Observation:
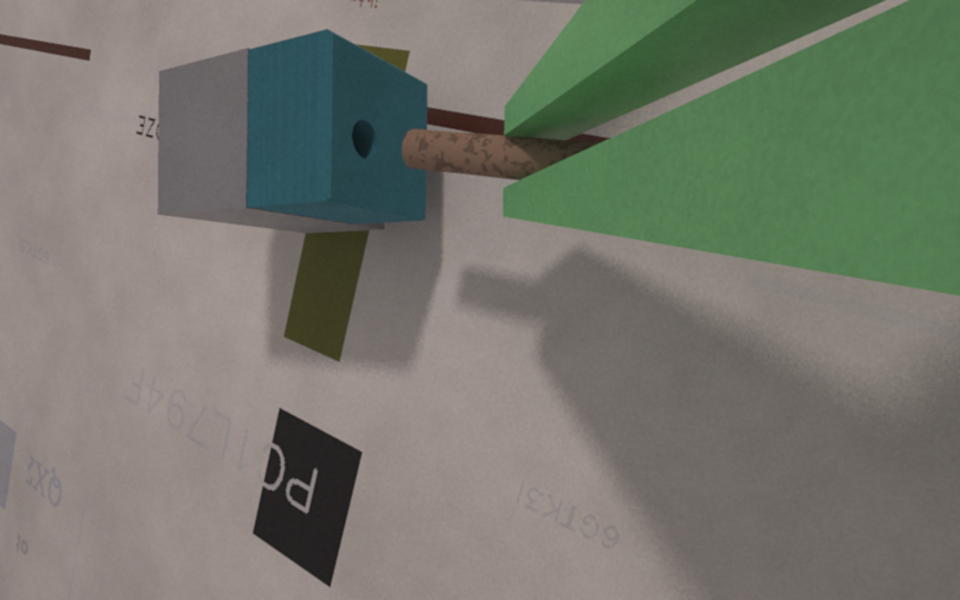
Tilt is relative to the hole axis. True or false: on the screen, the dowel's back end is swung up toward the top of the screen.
False
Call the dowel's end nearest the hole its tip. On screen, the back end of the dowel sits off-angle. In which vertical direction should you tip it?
Up
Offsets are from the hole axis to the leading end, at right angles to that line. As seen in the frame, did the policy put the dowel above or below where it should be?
Below
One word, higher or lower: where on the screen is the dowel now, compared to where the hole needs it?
lower
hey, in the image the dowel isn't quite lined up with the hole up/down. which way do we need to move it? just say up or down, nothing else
up
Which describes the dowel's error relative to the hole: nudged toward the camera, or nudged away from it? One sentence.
It's nudged away from the camera.
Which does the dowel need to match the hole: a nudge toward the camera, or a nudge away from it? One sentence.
It needs a nudge toward the camera.
